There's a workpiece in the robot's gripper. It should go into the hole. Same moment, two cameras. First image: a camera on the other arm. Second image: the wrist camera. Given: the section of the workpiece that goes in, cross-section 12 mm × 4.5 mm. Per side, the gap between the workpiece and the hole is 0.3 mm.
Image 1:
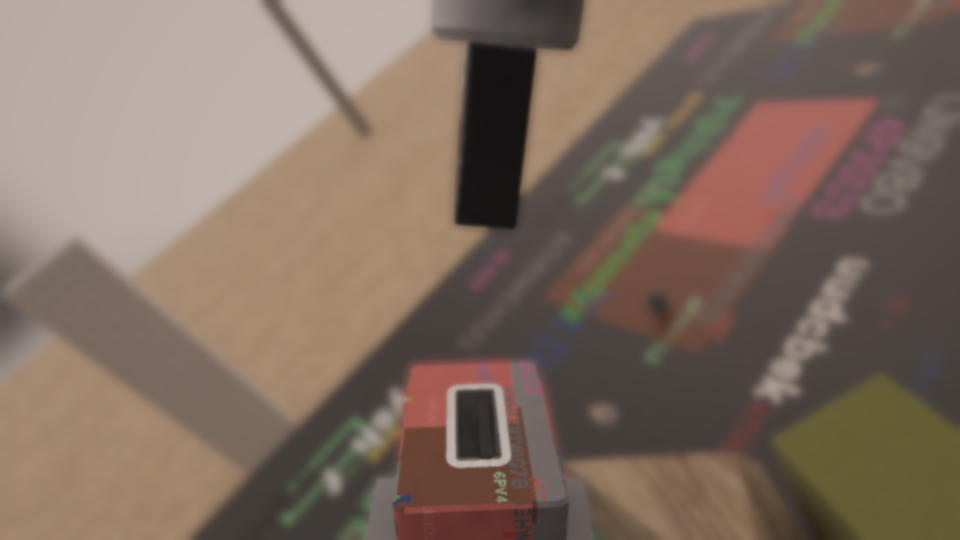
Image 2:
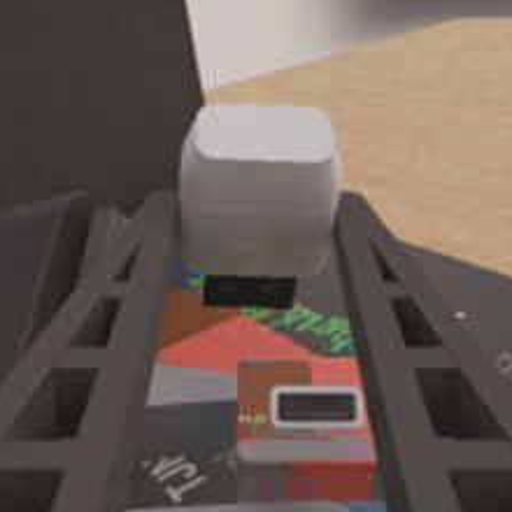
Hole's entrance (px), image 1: (476, 421)
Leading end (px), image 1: (480, 207)
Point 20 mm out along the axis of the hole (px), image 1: (473, 264)
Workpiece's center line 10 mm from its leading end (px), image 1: (493, 74)
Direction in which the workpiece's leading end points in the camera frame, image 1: [-0.09, 0.94, 0.34]
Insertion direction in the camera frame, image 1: [0.02, 0.92, 0.40]
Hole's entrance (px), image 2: (316, 406)
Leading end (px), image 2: (247, 294)
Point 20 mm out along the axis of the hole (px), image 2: (323, 332)
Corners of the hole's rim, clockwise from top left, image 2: (276, 391), (355, 391), (358, 422), (277, 422)
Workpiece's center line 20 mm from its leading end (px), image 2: (256, 207)
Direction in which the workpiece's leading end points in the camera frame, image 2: [-0.06, 0.70, 0.72]
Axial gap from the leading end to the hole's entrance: 30 mm
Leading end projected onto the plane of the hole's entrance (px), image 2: (248, 409)
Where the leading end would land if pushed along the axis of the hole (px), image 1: (485, 492)

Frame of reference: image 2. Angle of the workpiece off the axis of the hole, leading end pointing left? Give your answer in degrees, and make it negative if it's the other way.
4

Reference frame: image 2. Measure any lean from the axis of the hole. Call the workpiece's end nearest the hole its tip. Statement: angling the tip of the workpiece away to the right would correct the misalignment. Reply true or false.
true

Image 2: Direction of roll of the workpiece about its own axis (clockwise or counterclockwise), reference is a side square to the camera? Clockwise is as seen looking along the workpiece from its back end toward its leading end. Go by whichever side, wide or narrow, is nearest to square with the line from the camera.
Counterclockwise

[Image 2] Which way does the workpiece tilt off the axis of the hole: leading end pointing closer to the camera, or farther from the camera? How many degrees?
6 degrees farther

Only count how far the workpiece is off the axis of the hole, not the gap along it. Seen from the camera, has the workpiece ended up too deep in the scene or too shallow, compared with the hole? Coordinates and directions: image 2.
Too shallow

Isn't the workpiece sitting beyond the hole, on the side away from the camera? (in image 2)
No

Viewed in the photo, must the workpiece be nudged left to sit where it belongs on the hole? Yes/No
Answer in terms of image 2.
No

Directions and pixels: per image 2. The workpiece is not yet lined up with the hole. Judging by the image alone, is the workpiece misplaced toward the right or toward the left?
Toward the left
